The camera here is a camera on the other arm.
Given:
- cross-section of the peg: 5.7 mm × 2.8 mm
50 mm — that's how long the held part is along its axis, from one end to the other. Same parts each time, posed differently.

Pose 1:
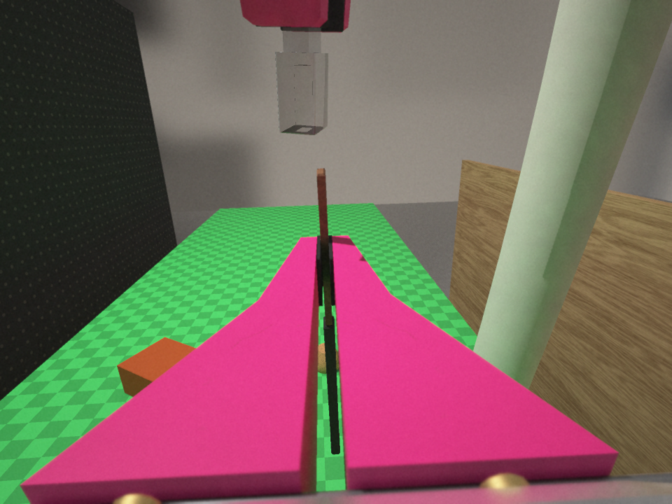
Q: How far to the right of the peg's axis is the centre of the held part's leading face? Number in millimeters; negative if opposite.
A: -4
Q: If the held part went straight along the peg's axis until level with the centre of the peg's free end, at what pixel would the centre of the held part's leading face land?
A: [307, 177]
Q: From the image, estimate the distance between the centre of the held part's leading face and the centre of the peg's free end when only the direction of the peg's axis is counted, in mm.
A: 14 mm

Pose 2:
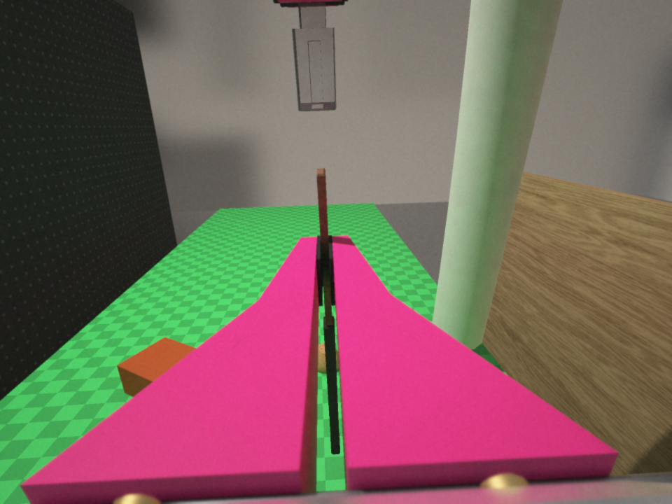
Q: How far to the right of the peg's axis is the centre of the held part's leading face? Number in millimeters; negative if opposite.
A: 0
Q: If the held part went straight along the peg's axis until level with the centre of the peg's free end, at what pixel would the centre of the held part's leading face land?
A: [320, 170]
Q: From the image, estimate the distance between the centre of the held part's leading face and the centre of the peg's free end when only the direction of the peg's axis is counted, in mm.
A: 19 mm

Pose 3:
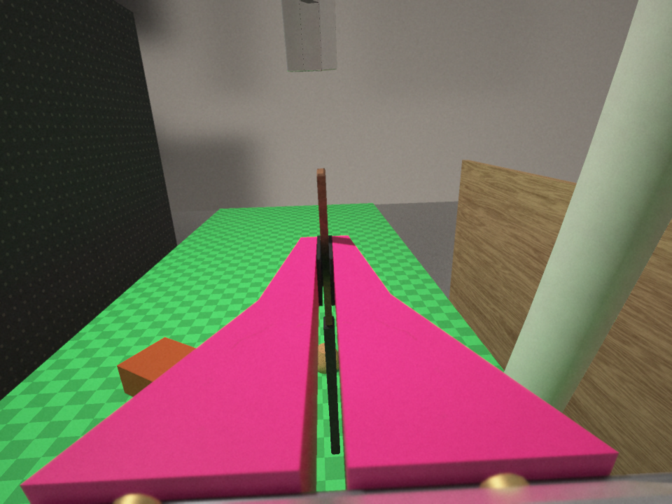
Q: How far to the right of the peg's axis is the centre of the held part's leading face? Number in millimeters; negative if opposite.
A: -1
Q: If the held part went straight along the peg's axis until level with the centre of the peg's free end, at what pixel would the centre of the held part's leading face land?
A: [318, 166]
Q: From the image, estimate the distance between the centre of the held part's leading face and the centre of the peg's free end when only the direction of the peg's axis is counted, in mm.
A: 27 mm

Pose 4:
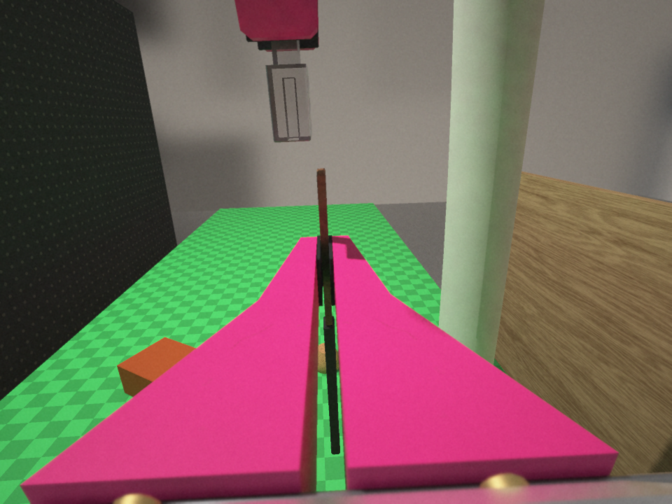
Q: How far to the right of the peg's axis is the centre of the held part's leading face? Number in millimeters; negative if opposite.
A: -7
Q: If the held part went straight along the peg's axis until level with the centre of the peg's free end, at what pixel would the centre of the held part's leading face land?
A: [297, 174]
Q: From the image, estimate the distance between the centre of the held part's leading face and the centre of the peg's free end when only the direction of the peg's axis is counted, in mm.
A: 11 mm

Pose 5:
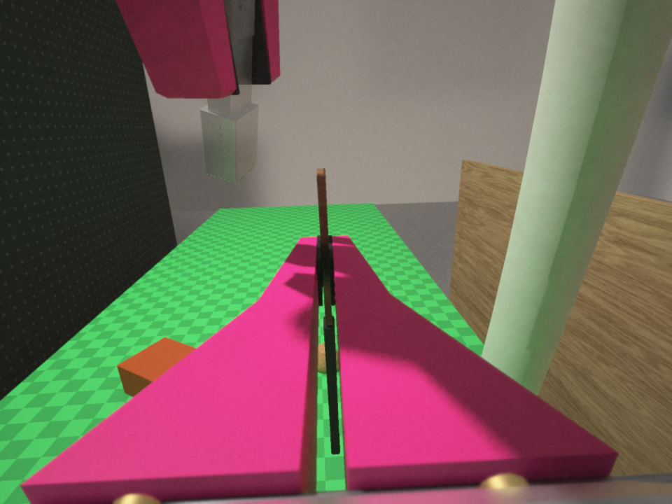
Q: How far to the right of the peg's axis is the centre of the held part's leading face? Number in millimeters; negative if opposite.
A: -27
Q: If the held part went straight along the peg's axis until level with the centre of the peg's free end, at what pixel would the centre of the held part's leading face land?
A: [233, 176]
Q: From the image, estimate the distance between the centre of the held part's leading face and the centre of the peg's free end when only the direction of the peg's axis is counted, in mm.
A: 2 mm

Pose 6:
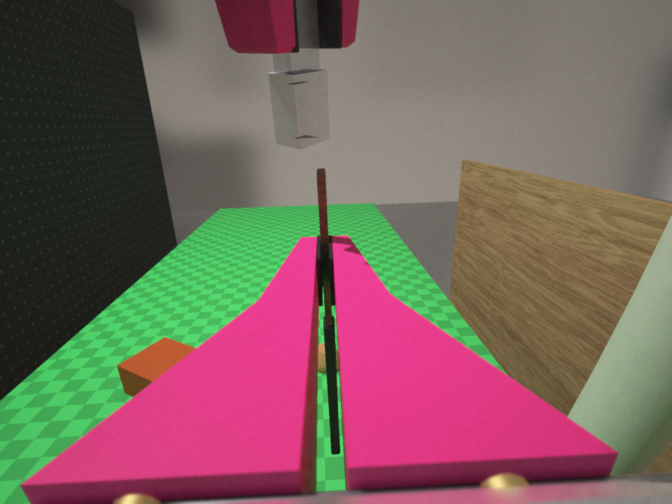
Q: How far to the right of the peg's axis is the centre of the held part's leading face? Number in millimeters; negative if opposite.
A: -5
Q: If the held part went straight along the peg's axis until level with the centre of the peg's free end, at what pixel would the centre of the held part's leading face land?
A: [305, 171]
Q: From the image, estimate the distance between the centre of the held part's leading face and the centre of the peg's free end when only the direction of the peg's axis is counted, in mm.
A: 9 mm

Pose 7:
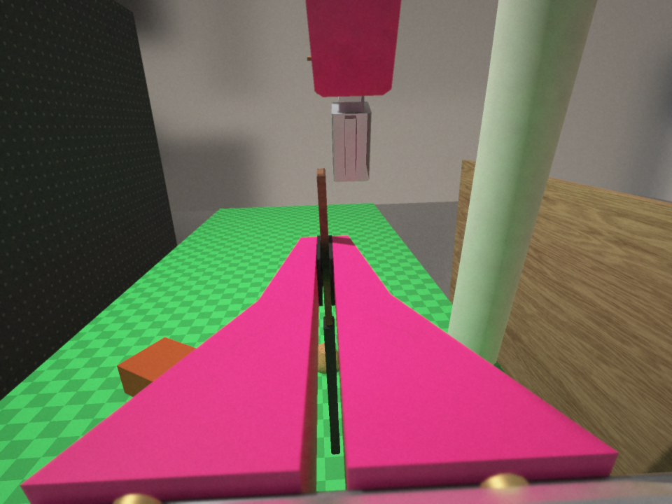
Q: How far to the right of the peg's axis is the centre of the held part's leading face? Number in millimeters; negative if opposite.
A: 9
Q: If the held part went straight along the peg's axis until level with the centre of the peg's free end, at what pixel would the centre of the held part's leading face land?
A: [350, 175]
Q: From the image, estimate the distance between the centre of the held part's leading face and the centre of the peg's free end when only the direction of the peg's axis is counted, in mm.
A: 1 mm

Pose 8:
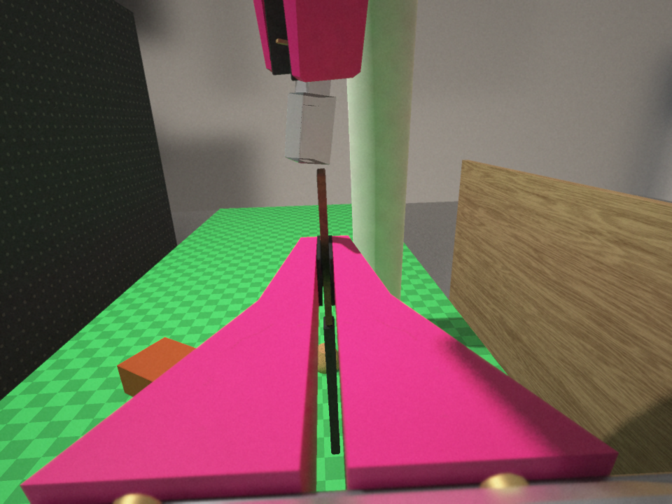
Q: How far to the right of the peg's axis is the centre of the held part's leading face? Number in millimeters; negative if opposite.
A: -4
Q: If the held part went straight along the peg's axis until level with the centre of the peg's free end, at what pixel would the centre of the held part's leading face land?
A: [307, 170]
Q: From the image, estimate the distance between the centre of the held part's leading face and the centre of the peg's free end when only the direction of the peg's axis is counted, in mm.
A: 3 mm
